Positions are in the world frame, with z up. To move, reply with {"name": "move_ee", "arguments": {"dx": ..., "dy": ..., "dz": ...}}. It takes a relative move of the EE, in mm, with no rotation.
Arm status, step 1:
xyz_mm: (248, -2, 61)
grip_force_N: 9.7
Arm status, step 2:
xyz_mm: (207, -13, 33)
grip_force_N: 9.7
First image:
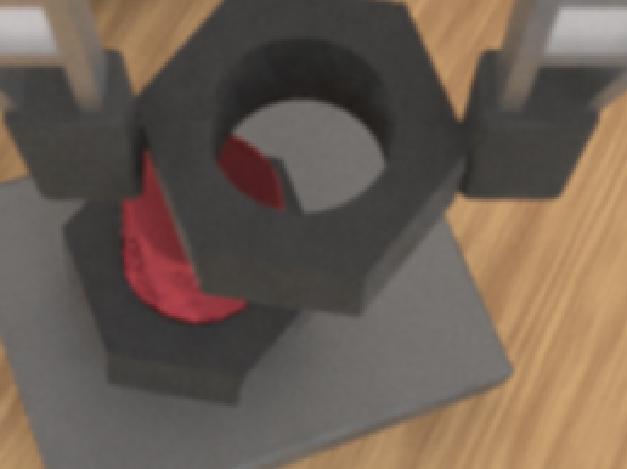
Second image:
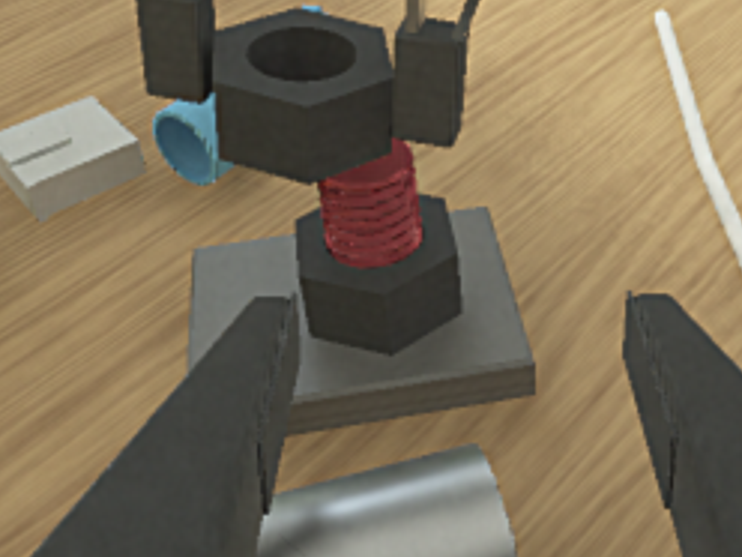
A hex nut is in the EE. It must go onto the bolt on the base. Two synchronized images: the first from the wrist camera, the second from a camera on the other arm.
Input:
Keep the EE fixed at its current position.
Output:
{"name": "move_ee", "arguments": {"dx": 0, "dy": 0, "dz": 0}}
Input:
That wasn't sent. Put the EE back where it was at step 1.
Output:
{"name": "move_ee", "arguments": {"dx": 41, "dy": 11, "dz": 28}}
